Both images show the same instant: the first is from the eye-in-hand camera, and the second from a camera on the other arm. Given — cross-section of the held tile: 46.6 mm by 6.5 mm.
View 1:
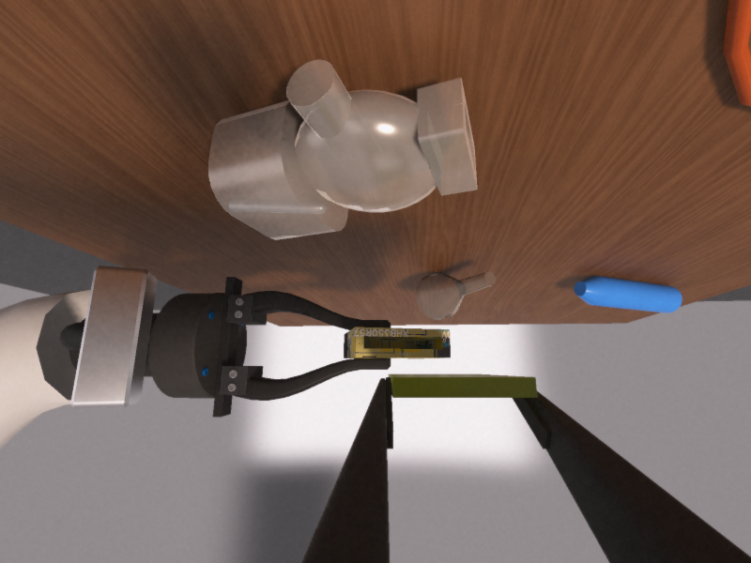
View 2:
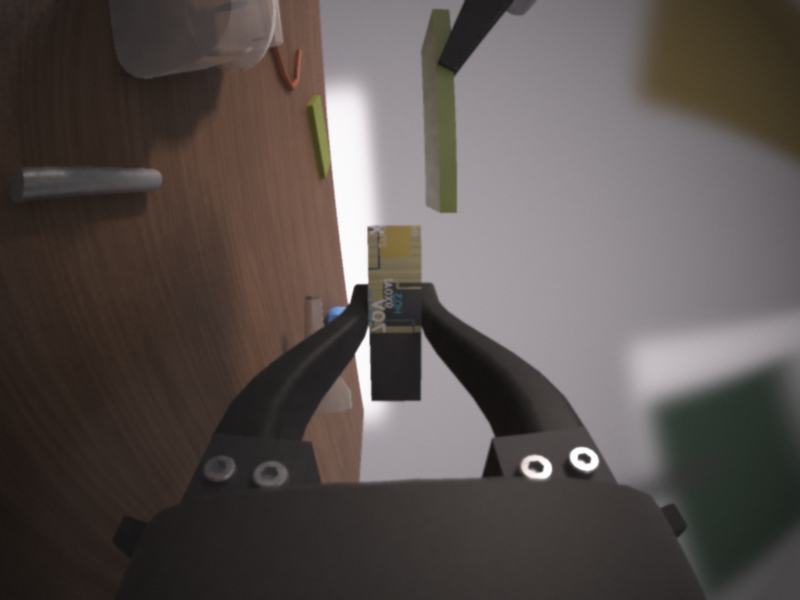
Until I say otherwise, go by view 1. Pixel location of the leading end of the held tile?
(431, 379)

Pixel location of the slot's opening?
(403, 342)

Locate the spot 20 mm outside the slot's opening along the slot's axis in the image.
(414, 340)

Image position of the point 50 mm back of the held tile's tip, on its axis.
(447, 383)

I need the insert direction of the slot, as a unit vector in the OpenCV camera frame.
[-0.21, 0.21, 0.96]

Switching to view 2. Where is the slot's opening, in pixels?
(393, 232)

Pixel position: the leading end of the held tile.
(439, 209)

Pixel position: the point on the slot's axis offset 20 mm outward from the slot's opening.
(392, 183)

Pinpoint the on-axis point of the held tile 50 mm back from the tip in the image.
(436, 96)

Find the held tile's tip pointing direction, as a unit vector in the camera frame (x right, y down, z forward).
[0.03, 0.94, 0.33]

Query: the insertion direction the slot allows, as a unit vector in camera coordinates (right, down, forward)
[0.01, 0.99, 0.13]

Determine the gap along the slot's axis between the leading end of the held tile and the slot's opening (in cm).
1.1 cm

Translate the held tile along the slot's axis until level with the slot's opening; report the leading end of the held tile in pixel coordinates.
(439, 234)

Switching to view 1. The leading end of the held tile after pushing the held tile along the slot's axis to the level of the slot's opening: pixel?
(424, 378)

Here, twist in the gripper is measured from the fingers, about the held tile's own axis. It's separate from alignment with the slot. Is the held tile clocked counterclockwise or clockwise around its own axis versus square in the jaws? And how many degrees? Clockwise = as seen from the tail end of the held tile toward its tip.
0 deg

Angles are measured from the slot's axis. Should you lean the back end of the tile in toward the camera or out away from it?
away

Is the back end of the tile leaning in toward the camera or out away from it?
toward

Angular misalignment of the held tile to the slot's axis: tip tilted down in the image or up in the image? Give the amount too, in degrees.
down, 1 deg

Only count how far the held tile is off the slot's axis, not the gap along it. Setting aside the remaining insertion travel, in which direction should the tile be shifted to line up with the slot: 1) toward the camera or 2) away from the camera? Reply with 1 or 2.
1

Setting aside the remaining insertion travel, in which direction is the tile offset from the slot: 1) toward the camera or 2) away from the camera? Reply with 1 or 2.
2

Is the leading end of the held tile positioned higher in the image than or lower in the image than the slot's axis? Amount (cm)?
lower, 2.0 cm

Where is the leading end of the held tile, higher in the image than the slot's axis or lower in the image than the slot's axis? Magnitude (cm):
lower, 2.0 cm

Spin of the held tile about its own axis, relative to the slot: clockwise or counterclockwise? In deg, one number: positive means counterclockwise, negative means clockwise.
0

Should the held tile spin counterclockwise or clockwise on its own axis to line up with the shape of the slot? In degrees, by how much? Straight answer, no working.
0 deg
